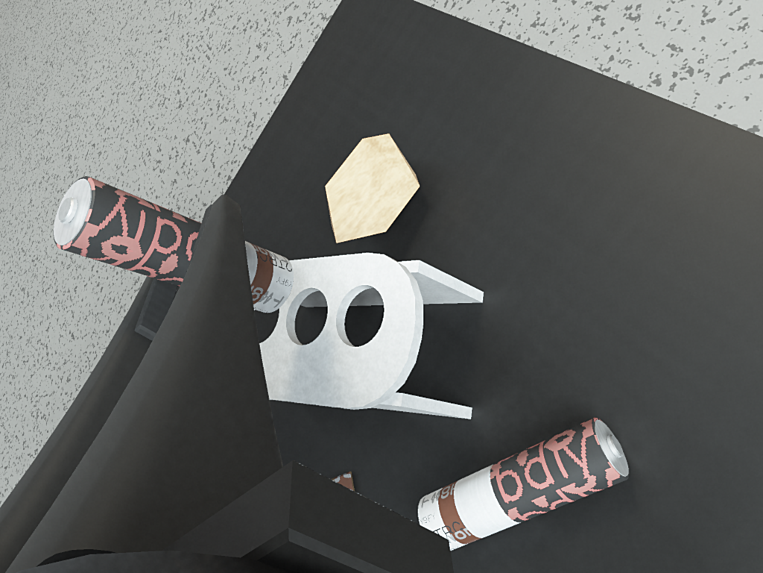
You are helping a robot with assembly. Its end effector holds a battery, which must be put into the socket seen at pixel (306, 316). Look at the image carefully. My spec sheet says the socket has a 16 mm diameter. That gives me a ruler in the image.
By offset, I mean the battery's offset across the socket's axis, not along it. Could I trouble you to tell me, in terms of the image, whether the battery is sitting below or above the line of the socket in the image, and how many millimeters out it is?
Above, 5.2 mm

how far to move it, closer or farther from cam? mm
farther, 5.1 mm

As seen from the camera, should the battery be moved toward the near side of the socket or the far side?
far
